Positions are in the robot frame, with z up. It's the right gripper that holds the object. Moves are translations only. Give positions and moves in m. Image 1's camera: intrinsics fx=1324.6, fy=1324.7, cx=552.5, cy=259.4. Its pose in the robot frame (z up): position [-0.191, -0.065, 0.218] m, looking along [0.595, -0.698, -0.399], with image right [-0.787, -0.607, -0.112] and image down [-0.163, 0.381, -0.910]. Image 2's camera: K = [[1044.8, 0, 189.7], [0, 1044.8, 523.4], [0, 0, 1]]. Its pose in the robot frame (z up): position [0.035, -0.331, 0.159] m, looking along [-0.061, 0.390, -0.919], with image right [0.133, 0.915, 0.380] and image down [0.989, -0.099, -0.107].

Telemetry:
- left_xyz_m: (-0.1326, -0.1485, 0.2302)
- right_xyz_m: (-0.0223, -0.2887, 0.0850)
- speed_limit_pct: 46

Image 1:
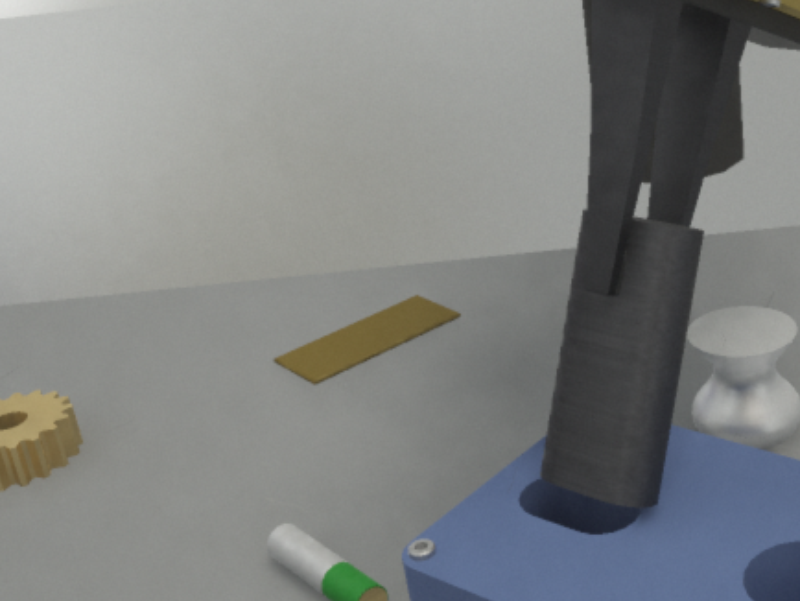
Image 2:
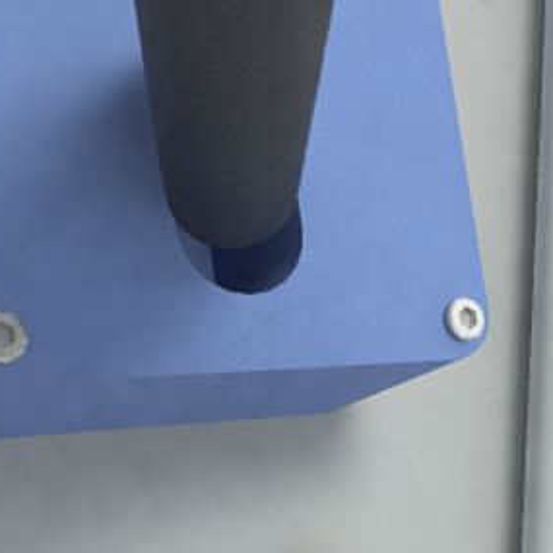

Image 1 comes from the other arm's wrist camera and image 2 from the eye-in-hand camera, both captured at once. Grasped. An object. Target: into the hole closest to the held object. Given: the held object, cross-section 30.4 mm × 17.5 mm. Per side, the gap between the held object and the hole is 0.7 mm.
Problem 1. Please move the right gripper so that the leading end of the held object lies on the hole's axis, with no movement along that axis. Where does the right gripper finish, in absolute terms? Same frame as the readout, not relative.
(-0.0181, -0.2860, 0.0850)

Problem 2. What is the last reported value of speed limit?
46%

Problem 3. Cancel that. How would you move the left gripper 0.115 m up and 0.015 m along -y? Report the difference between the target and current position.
(0.0000, -0.0150, 0.1150)
